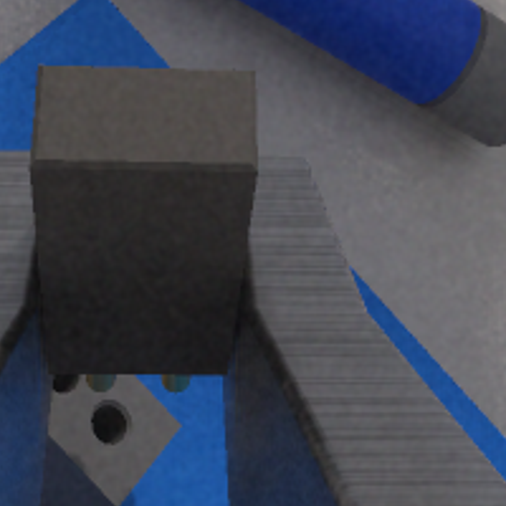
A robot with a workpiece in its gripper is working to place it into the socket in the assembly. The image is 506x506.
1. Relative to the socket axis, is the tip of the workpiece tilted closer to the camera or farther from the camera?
Farther

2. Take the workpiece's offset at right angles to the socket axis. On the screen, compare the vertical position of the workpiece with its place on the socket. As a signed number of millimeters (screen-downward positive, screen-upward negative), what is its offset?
+0.6 mm

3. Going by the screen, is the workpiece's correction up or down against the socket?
The correction is up on the screen.

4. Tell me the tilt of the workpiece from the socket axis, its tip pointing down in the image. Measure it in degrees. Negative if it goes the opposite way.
20

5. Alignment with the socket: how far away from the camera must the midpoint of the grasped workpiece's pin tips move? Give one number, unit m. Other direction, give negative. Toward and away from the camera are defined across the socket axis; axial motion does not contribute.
0.0003

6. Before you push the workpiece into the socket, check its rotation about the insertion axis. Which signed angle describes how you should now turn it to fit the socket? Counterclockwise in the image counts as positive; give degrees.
-37°

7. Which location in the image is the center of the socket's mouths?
(87, 398)

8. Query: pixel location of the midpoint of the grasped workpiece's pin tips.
(138, 378)

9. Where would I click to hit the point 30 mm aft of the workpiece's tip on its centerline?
(145, 149)

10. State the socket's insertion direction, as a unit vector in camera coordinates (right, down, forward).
[-0.58, 0.44, 0.68]

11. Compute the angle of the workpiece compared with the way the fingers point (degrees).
61°

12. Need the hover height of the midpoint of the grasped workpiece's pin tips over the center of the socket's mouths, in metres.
0.0071 m

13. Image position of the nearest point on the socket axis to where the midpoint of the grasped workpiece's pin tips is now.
(136, 369)

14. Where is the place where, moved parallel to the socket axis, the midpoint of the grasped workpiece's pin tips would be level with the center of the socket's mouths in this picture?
(88, 407)
